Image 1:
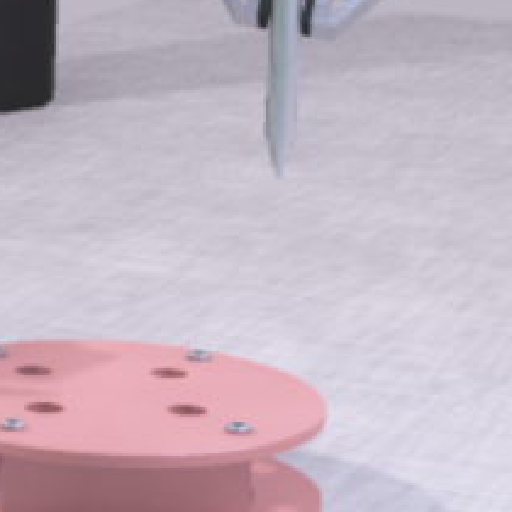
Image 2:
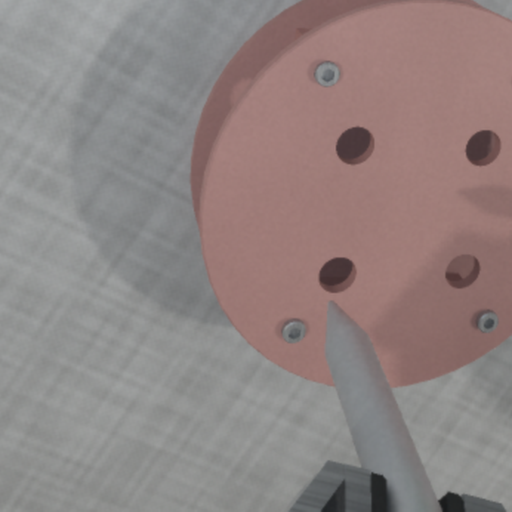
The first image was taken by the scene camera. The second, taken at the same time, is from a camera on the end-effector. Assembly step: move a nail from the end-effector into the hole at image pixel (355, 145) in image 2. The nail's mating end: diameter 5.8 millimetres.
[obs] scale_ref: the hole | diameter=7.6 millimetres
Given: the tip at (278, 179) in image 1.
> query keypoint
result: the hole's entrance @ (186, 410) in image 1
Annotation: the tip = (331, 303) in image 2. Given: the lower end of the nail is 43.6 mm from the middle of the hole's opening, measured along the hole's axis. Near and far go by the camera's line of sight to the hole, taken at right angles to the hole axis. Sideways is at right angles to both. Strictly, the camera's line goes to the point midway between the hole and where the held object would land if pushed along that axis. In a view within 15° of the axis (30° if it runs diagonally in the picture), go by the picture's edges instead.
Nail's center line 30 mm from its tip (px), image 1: (286, 18)
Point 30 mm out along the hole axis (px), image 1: (192, 253)
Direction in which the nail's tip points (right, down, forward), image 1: [-0.03, 0.99, 0.11]
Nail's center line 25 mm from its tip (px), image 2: (388, 458)
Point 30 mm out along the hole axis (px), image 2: (411, 223)
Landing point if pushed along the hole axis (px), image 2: (270, 164)
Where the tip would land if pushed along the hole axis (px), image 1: (268, 406)

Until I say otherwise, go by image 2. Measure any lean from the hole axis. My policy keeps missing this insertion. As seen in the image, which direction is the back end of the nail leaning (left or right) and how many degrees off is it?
Left, 2 degrees

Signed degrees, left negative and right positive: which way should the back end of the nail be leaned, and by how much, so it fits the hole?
+2°

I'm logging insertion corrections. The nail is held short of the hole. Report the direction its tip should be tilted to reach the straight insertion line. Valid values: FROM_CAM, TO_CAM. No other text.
FROM_CAM

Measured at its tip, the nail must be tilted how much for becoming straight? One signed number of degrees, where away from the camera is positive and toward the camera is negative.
+2°
